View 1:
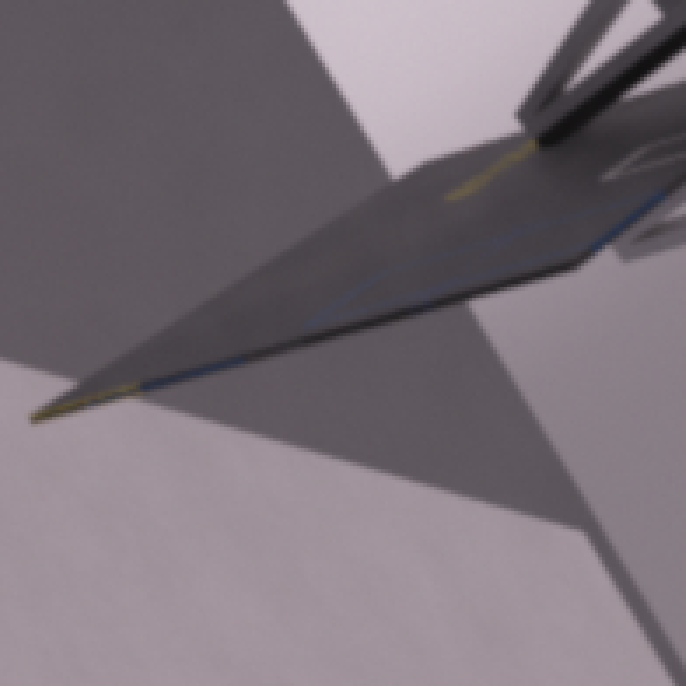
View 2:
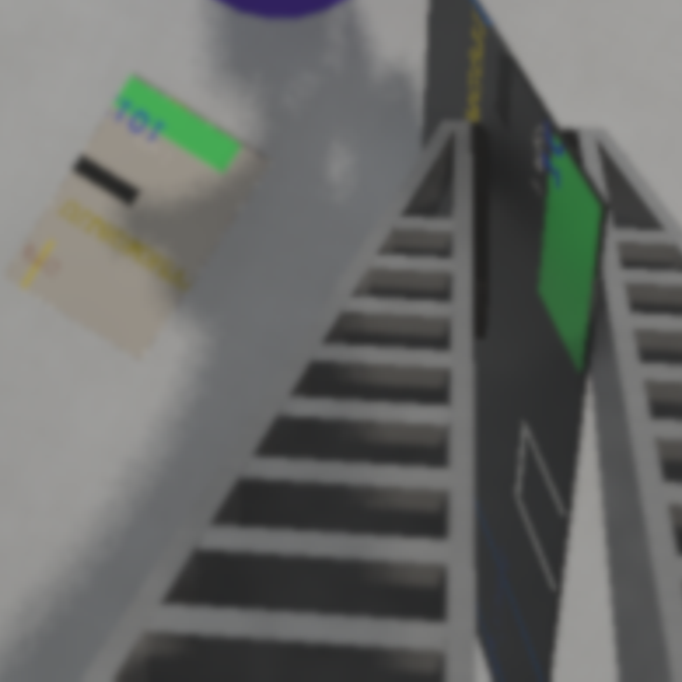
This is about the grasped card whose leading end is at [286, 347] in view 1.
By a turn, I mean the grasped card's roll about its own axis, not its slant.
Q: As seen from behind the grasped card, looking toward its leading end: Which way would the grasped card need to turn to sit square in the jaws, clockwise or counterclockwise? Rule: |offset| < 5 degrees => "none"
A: Clockwise
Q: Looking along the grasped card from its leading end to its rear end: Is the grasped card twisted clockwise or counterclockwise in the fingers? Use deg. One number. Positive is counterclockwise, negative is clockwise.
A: -18
